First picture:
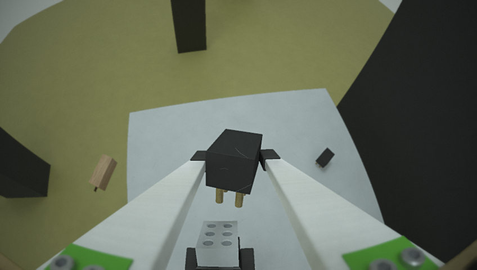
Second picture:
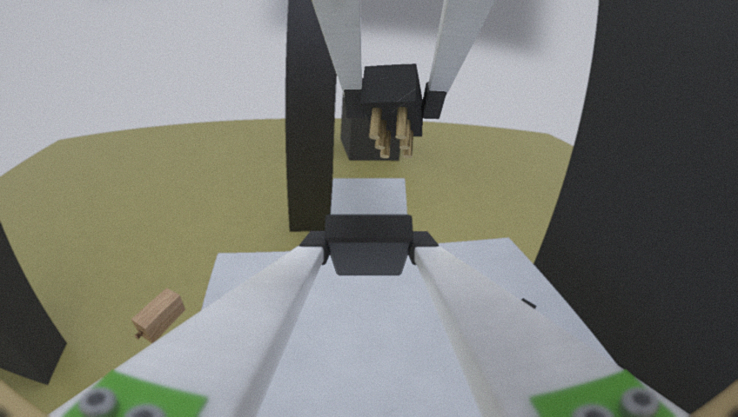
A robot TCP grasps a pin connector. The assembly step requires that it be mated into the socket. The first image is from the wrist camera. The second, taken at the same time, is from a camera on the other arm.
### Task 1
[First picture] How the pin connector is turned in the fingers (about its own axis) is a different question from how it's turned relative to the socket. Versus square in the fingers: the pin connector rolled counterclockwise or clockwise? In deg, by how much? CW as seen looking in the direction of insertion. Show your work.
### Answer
Across its leading end, its midline runs from (222, 189) to (245, 194)
Square in the fingers, that would run from (221, 191) to (245, 192)
So it's rolled about 14° clockwise
Answer: 14° clockwise
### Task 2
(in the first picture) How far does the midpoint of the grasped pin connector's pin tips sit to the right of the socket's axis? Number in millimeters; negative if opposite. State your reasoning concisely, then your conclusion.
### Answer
Leading end at (233, 192), socket at (218, 233)
Gap along the axis ≈ 31.2 mm
Pushed straight in, it lands at (234, 233)
Its miss has a component of 15.9 px right
Scale that way ≈ 1.43 px/mm
Offset = 15.9 / 1.43 = 11.1 mm
Answer: 11.1
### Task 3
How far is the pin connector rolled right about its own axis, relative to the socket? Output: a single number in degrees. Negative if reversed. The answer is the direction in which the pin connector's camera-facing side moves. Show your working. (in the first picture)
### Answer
Across its leading end, its midline runs from (222, 189) to (245, 194)
Matched to the socket, that would run from (221, 191) to (245, 192)
So it's rolled about 13° left
Answer: -13
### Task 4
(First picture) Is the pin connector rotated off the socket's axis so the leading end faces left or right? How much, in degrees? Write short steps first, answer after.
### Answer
Leading end at (233, 192)
30 mm back along its center line: (237, 150)
If it were straight, that would be at (232, 146)
The difference has a component of 3.6 px right
At about 1.65 px/mm, that's 3.6 / 1.65 = 2.2 mm
Its back end leans asin(2.2 / 30) = 4° that way, so its leading end points left
Answer: 4° left
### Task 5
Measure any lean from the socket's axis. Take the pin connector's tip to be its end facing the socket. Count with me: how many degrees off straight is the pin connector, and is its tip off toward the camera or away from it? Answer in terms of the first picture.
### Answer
18 degrees, away from the camera.
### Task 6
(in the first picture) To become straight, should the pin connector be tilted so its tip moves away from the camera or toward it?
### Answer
It should be tilted so its tip moves toward the camera.
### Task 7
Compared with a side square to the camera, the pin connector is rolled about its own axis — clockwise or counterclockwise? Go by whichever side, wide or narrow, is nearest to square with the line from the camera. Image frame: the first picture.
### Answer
Clockwise
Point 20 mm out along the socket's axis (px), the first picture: (217, 208)
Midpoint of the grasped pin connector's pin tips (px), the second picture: (392, 147)
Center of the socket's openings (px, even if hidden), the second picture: (369, 203)
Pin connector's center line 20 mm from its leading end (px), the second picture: (394, 111)
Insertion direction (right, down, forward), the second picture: [0.00, 0.88, -0.48]
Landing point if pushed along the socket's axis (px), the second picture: (395, 204)
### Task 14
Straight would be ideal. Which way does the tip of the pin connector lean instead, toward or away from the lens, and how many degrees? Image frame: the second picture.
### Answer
Away from the lens, 17°
